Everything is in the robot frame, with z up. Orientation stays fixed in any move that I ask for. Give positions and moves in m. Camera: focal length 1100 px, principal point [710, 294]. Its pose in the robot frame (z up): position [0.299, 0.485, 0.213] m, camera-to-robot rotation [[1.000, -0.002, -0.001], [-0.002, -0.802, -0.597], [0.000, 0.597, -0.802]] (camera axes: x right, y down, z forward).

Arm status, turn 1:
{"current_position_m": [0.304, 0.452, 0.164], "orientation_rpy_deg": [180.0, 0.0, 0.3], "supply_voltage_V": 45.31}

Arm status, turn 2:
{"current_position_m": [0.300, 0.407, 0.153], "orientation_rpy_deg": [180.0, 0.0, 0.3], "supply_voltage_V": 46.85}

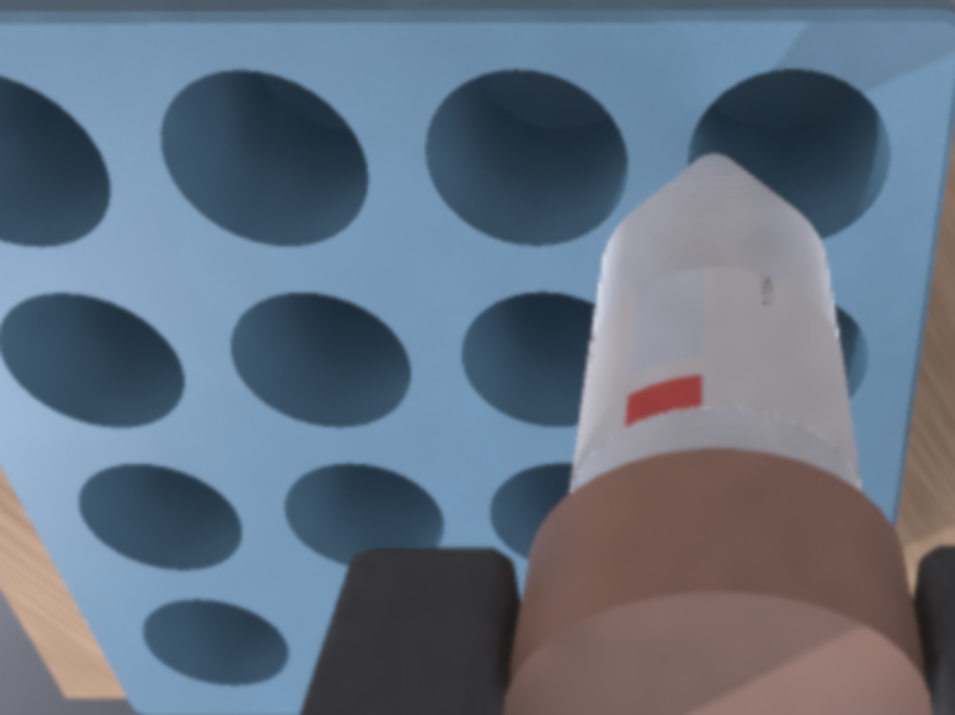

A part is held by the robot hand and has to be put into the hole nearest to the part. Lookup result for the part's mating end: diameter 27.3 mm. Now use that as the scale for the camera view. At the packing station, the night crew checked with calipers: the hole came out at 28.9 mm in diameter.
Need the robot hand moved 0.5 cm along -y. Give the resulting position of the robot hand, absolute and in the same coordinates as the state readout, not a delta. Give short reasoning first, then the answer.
Now at [0.300, 0.407, 0.153]
Move by [0.000, -0.005, 0.000]
x: 0.300 + 0.000 = 0.300
y: 0.407 - 0.005 = 0.402
z: 0.153 + 0.000 = 0.153
So: [0.300, 0.402, 0.153]

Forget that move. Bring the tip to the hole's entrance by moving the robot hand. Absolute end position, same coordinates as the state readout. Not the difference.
[0.311, 0.406, 0.147]
